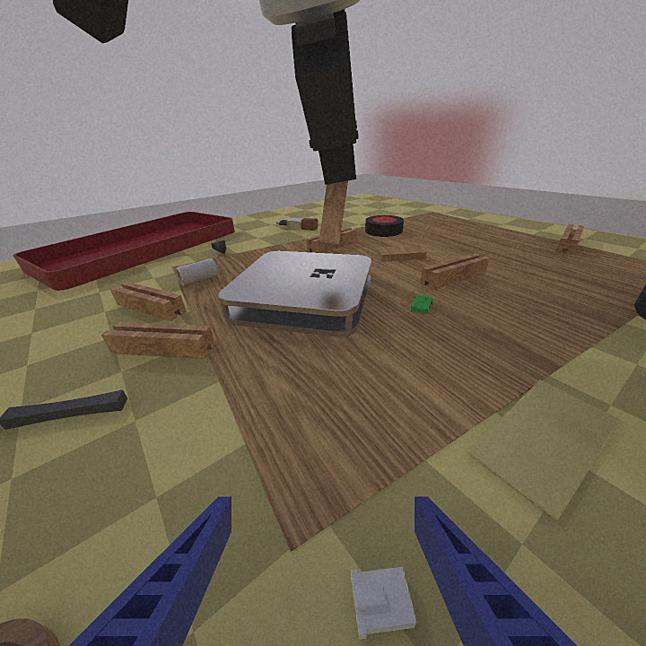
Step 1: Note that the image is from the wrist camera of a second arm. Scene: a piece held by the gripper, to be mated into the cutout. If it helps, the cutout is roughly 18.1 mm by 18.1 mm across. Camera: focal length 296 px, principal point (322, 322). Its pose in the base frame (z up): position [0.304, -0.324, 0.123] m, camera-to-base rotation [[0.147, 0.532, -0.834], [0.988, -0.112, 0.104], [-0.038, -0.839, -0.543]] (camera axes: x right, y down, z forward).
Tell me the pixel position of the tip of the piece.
(329, 241)
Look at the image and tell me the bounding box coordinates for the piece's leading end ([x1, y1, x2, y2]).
[319, 239, 339, 243]
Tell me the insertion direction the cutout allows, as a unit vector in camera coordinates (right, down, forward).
[0.04, 0.84, 0.54]
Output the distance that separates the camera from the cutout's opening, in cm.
25.6 cm
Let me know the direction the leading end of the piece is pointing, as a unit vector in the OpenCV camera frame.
[-0.13, 0.98, 0.16]
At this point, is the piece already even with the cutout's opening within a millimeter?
No
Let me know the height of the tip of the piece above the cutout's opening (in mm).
26.5
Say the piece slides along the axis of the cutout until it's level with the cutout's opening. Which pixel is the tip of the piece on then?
(330, 272)
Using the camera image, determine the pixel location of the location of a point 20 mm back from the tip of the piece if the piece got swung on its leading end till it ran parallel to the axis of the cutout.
(328, 216)
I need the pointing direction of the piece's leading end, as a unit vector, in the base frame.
[0.37, -0.23, -0.90]
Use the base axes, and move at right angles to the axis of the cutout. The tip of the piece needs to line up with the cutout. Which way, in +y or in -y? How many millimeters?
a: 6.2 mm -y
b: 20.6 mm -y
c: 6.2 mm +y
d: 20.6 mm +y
a
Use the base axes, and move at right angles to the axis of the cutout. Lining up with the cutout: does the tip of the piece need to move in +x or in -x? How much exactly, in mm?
0.1 mm -x
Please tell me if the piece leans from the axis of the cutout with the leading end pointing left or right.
Left
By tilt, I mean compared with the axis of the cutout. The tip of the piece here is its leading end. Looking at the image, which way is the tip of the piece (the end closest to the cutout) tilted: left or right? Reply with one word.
left
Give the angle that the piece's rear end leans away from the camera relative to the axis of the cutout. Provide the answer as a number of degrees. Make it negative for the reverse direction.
23.9
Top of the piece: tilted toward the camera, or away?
Away
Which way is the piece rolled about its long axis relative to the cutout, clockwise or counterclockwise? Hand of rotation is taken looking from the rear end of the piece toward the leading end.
Counterclockwise
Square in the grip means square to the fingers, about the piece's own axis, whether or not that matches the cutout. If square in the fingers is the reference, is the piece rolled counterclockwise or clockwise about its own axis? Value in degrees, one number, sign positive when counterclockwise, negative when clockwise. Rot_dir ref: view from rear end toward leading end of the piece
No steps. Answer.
-8.6
